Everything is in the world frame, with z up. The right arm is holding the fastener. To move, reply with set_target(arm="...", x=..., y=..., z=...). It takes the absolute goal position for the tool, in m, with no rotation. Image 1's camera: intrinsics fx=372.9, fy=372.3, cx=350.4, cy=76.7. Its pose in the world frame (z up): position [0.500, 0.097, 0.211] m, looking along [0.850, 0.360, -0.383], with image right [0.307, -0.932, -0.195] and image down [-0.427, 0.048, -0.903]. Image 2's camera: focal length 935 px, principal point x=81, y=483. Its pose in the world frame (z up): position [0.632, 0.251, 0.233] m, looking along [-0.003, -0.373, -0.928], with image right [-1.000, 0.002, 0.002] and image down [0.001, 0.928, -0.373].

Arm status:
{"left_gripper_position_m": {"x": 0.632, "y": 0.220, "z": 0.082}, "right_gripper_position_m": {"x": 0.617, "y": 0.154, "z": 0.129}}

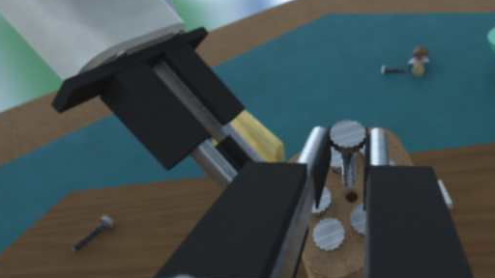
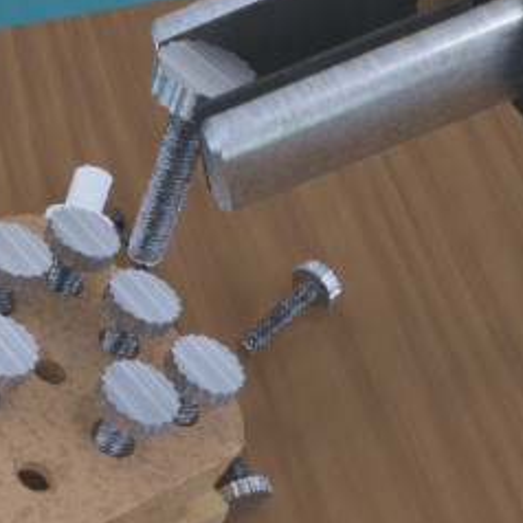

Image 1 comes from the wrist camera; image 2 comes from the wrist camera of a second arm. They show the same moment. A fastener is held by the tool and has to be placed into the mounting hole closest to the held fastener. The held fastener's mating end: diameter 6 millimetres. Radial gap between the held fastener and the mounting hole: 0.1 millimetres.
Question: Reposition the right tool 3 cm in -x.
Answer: set_target(arm="right", x=0.587, y=0.154, z=0.129)
